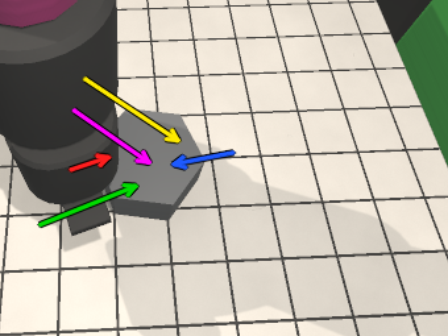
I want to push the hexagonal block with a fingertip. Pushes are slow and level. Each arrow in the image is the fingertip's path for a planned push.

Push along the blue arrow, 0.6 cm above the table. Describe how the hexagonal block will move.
It slides along with almost no turn.
